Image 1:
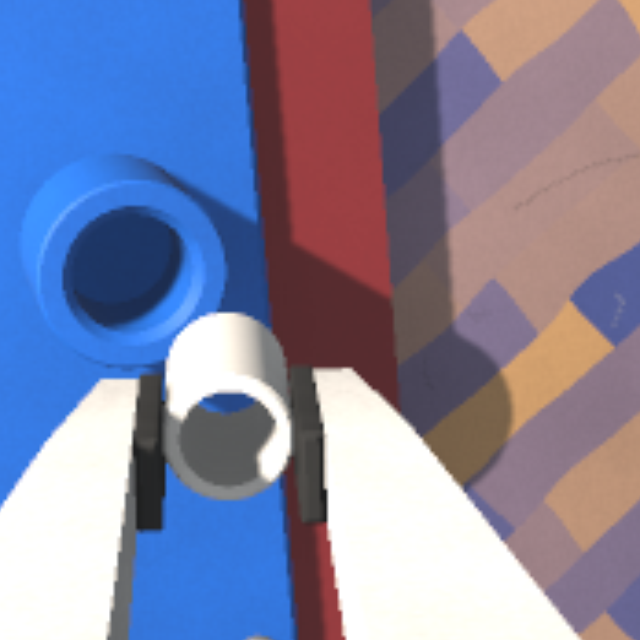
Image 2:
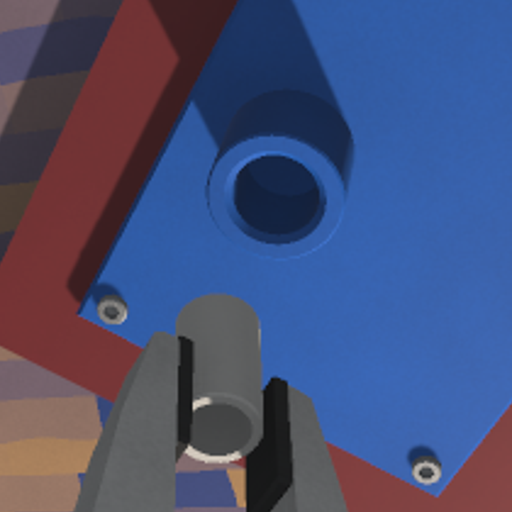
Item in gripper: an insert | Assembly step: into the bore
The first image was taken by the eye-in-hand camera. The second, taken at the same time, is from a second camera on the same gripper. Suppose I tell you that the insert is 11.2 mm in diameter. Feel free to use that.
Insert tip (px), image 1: (226, 370)
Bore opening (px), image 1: (133, 275)
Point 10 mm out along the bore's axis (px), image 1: (148, 296)
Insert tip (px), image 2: (217, 328)
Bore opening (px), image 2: (274, 198)
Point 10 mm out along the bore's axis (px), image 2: (265, 228)
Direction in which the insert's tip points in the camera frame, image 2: [0.00, -0.62, 0.79]
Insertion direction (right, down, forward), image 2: [0.17, -0.54, 0.83]
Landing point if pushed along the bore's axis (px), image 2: (261, 192)
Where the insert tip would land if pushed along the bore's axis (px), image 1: (154, 272)
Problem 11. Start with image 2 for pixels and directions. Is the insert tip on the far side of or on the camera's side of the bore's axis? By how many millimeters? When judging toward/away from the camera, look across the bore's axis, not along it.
Camera's side, 0.4 mm
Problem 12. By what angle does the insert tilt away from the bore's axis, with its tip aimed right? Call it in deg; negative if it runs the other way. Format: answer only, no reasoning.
-10
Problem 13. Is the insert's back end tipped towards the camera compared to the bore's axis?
No
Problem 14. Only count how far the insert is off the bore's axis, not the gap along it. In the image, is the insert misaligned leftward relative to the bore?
Yes
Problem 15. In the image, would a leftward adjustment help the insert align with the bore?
No
